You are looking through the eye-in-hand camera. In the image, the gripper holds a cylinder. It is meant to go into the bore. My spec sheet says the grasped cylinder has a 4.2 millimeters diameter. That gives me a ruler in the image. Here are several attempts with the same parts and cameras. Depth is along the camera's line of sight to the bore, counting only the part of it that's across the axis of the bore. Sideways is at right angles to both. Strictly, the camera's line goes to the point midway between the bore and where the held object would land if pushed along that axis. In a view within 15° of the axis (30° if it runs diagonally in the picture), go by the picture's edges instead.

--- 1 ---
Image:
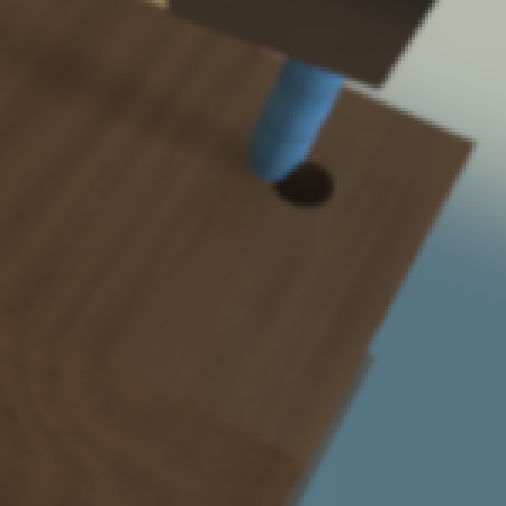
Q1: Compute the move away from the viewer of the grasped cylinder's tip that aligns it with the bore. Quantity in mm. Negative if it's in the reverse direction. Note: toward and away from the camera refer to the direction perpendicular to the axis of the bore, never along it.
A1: 0
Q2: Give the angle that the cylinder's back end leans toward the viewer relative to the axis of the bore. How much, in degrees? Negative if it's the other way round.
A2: +5
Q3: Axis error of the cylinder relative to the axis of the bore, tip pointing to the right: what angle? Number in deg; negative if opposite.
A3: -4
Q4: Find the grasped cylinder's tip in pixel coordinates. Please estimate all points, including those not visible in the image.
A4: x=268, y=164
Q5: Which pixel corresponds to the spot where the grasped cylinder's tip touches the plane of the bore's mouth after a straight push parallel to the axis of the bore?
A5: x=267, y=166

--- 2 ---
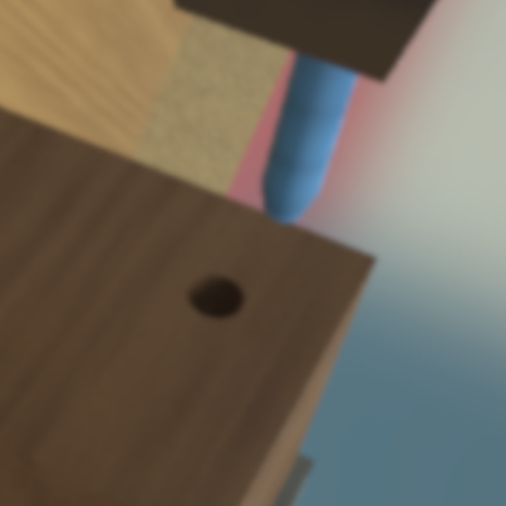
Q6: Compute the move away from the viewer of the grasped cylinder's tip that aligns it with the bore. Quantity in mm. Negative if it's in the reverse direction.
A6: +1
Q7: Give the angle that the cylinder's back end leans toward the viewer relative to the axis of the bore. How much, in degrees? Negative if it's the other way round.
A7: +1
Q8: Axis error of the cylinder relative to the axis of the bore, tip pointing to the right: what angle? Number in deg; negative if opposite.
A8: 0
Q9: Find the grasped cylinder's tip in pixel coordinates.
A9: x=283, y=207
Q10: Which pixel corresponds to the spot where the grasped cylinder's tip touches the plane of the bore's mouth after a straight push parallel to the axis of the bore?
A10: x=251, y=313

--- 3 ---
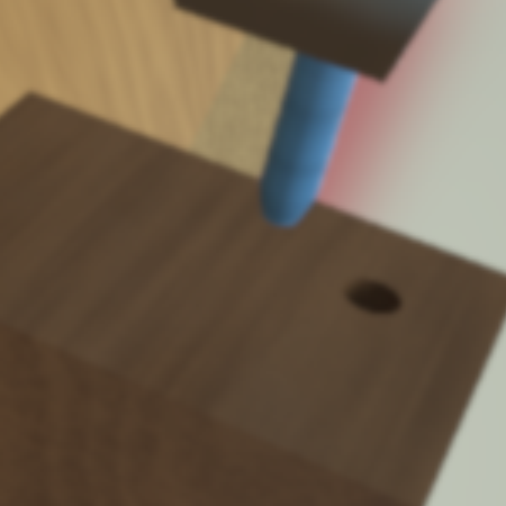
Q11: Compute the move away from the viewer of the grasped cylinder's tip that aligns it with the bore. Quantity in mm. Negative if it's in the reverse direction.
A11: +5
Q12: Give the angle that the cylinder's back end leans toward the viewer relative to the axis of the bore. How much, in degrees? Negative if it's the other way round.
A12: +14
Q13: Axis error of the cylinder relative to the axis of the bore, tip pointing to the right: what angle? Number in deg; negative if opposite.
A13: +1
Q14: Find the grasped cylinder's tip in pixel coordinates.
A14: x=280, y=211
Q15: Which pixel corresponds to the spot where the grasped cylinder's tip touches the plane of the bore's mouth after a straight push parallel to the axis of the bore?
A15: x=252, y=293

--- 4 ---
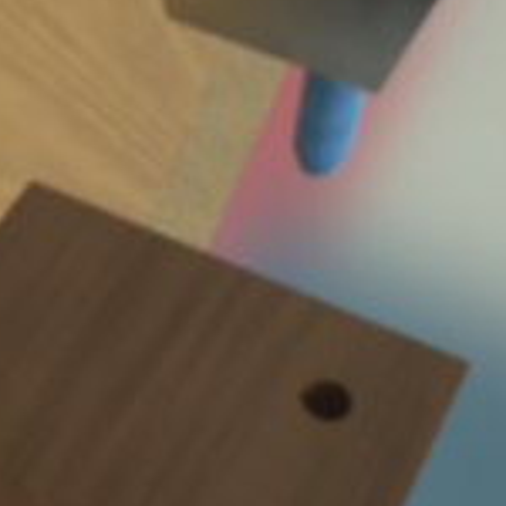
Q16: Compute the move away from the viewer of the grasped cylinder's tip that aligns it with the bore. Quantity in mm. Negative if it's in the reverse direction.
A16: 0
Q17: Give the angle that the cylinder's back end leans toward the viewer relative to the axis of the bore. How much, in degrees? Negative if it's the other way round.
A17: +13
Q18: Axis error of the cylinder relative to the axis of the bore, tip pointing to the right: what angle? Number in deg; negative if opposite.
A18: +3
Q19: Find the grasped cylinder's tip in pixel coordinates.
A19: x=317, y=161
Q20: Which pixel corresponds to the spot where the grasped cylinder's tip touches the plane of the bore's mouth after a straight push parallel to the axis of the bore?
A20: x=250, y=370

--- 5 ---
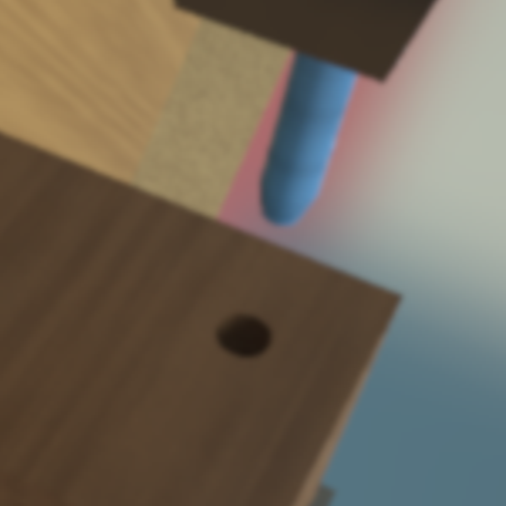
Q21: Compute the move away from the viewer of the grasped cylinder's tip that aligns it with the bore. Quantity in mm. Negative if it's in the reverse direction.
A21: 0
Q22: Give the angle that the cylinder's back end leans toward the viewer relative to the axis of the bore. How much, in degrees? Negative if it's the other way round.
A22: 0
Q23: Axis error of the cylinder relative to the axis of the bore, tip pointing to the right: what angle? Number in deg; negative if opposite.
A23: 0
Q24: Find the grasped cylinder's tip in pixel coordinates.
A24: x=280, y=211
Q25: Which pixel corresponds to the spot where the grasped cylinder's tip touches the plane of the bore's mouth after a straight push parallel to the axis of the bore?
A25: x=243, y=335

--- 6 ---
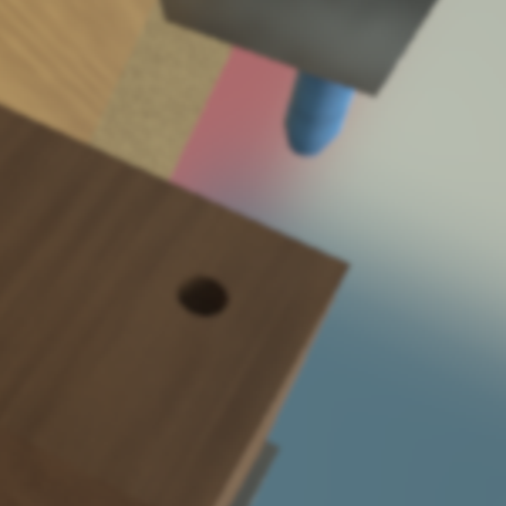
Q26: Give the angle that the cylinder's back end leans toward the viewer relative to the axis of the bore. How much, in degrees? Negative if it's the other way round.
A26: +17
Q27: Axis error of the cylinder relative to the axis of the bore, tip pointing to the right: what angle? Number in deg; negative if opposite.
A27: +3
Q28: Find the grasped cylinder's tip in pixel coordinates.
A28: x=306, y=140
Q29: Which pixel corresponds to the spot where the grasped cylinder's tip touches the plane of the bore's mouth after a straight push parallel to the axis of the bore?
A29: x=244, y=298

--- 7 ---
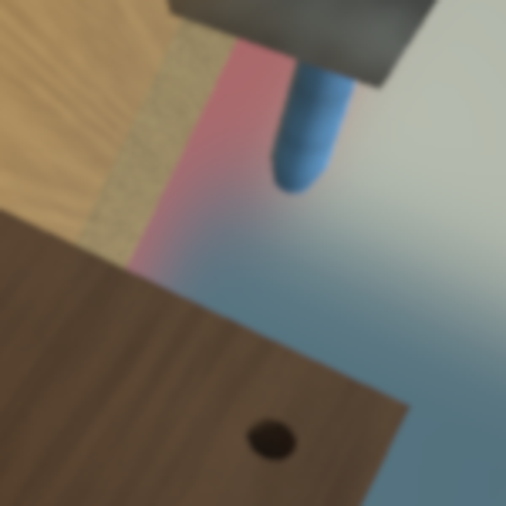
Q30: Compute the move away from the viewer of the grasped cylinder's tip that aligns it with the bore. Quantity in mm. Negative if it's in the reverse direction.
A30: -1
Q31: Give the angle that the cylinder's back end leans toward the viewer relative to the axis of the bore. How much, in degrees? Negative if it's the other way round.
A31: +8
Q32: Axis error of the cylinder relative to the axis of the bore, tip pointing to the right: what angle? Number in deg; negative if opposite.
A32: +3
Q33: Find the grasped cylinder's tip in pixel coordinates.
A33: x=292, y=178
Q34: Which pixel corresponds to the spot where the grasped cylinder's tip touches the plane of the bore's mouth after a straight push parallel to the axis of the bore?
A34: x=203, y=403
